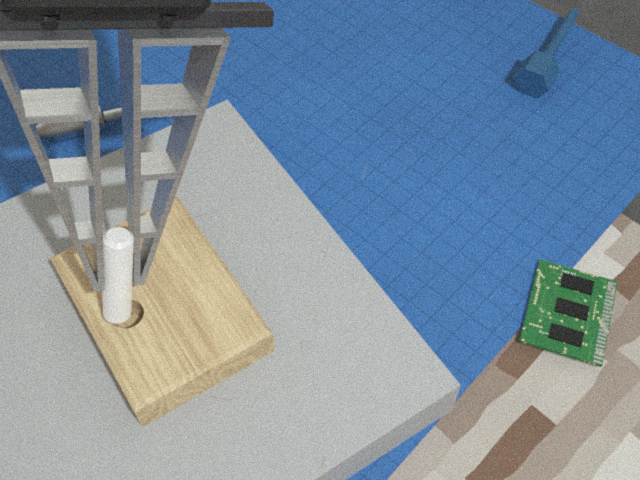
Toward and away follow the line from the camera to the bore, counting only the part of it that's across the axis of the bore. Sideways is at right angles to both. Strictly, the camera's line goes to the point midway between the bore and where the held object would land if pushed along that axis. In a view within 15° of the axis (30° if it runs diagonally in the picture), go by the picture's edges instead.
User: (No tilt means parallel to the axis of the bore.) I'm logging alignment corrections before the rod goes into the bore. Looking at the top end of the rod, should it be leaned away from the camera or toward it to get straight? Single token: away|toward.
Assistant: toward
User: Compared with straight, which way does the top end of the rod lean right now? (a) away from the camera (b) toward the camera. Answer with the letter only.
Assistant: a
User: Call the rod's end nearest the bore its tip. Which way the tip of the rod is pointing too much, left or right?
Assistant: It points too much to the left.
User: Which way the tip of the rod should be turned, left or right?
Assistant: It should be turned to the right.
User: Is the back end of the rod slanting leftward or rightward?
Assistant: It slants rightward.
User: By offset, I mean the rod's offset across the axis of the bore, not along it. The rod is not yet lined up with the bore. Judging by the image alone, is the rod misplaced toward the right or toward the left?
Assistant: Toward the left
